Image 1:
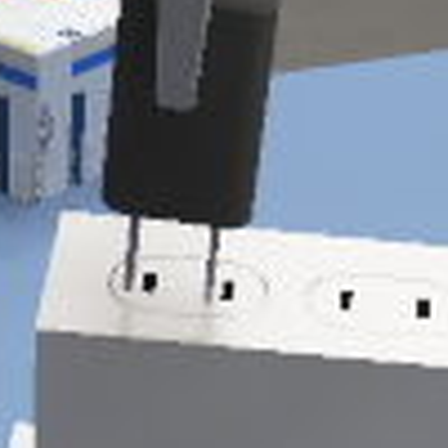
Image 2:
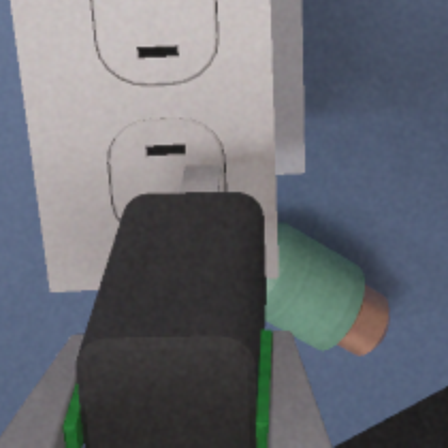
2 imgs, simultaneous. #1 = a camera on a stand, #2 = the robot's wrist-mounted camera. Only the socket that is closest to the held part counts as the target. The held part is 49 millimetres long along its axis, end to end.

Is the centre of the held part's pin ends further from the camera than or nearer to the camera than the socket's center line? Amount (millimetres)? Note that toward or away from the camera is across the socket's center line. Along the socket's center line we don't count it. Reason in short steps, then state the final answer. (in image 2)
Image 2: tip at (205, 199), socket at (168, 180)
Image 1: tip at (168, 290), socket at (188, 286)
Let g be the gap along the axis, d the offset away from image 2's camera, and s the offset to the right in image 2
s ≈ 6.8 mm
In image 2 it looks 2.8 mm out along the axis: 0.57 g + 0.82 d - 0.03 s = 2.8
In image 1 it looks -0.9 mm out along the axis: 0.9 g + 0.07 d - 0.43 s = -0.9
Solving: g = 2.1 mm, d = 2.2 mm
So: further, 2.2 mm
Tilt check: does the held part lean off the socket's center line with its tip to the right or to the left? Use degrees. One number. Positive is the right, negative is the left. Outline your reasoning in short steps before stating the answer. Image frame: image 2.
Tip at (205, 199)
30 mm back along its center line: (185, 315)
If it were straight, that would be at (200, 324)
The difference has a component of 15.8 px to the left
At about 6.86 px/mm, that's 15.8 / 6.86 = 2.3 mm
Its tail end leans asin(2.3 / 30) = 4° that way, so its tip points to the right
So: 4
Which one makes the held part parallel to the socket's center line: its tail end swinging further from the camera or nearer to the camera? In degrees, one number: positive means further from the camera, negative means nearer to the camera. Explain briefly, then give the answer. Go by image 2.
If it were straight, the held part would be seen about 36° from end-on
It's seen about 33° from end-on
Its tail end leans 36 - 33 = 3° nearer to the camera, so its tip points further from the camera
So: 3
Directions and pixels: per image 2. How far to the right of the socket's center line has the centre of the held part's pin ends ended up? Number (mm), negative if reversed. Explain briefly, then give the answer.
Tip at (205, 199), socket at (168, 180)
Gap along the axis ≈ 2.1 mm
Pushed straight in, it lands at (205, 192)
Its miss has a component of 38.3 px to the right
Scale that way ≈ 5.62 px/mm
Offset = 38.3 / 5.62 = 6.8 mm
So: 6.8
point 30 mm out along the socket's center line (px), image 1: (198, 105)
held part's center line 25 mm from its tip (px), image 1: (185, 136)
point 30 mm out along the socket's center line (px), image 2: (155, 300)
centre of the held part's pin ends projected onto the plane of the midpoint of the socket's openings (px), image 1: (167, 302)
